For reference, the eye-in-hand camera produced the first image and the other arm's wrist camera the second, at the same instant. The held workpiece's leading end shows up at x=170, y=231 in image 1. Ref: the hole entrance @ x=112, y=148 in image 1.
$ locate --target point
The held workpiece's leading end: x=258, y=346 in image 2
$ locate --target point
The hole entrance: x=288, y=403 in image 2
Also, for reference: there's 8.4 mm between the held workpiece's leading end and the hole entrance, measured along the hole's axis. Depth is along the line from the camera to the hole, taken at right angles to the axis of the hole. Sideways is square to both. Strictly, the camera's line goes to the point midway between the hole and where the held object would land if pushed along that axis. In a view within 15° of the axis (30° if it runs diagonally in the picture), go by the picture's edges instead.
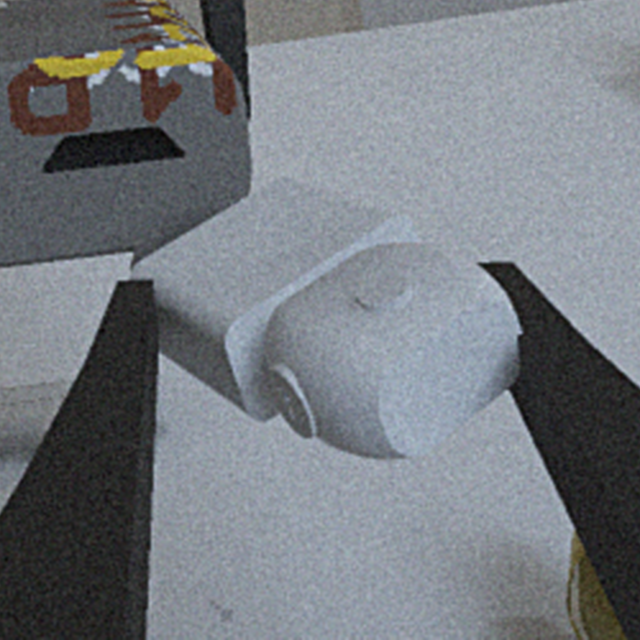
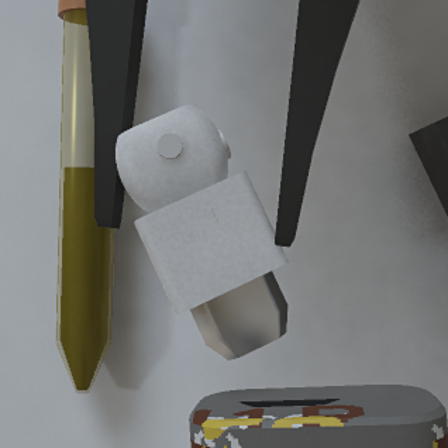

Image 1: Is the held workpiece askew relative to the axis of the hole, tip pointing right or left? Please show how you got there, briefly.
Tip at x=170, y=231
30 mm back along its center line: x=336, y=315
If it were straight, that would be at x=225, y=356
The difference has a component of 119.6 px right
At about 11.41 px/mm, that's 119.6 / 11.41 = 10.5 mm
Its rear end leans asin(10.5 / 30) = 20° that way, so its tip points left
Answer: left

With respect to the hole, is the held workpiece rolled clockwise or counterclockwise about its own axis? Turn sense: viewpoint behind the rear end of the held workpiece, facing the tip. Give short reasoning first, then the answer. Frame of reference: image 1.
Across its tip, its midline runs from x=127, y=257 to x=212, y=207
Matched to the hole, that would run from x=124, y=243 to x=215, y=220
So it's rolled about 15° counterclockwise
Answer: counterclockwise

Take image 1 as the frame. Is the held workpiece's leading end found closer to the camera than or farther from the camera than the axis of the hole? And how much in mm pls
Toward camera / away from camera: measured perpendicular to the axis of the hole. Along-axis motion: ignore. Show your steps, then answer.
Image 1: tip at x=170, y=231, hole at x=112, y=148
Image 2: tip at x=258, y=346, hole at x=288, y=403
Let g be the gap along the axis, d the offset away from image 1's camera, and s the offset to the right in image 1
s ≈ 2.5 mm
In image 1 it looks 10.5 mm out along the axis: 0.3 g + 0.95 d - 0.03 s = 10.5
In image 2 it looks 9.9 mm out along the axis: 0.97 g + 0.23 d - 0.06 s = 9.9
Solving: g = 8.3 mm, d = 8.5 mm
Answer: 8.5 mm farther
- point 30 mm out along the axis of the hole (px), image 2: x=275, y=224
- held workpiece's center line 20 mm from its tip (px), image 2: x=211, y=246
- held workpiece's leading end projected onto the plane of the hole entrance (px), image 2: x=262, y=394
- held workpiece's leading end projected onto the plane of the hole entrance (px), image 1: x=159, y=206
